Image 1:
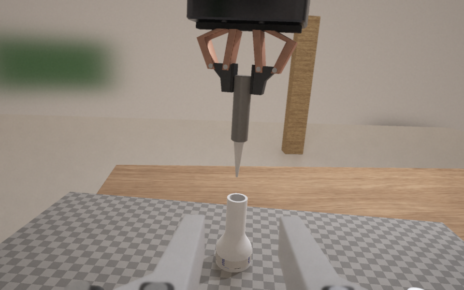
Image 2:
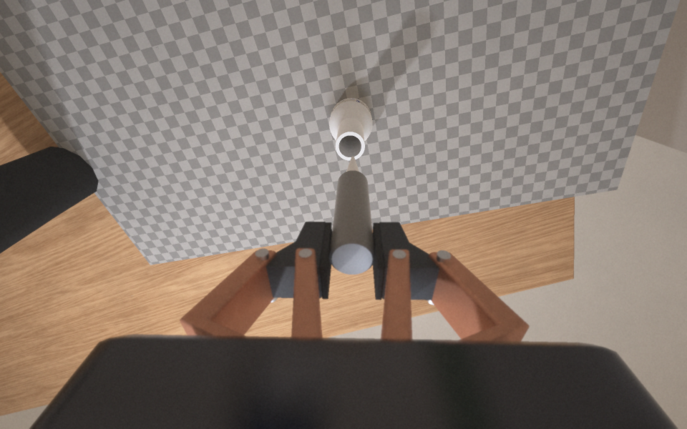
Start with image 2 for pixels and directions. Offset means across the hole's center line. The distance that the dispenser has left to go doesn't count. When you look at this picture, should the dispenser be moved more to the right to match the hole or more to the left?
left
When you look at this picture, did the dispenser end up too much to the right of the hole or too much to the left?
right
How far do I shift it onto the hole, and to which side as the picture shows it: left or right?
2 mm to the left
